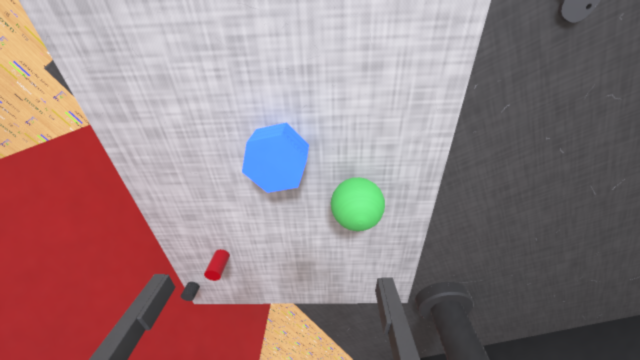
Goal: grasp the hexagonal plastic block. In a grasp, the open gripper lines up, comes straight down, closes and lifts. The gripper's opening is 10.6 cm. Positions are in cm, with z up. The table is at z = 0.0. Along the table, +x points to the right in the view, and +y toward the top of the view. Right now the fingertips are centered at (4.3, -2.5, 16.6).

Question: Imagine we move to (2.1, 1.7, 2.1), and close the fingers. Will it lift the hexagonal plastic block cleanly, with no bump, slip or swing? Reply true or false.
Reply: false

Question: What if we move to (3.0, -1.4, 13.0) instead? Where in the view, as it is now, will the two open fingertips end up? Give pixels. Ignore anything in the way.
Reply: (177, 217) and (345, 219)

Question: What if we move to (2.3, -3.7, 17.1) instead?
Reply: (138, 300) and (336, 304)

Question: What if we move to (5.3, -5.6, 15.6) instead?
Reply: (213, 296) and (382, 299)

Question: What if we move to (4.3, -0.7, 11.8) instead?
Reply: (204, 197) and (365, 199)
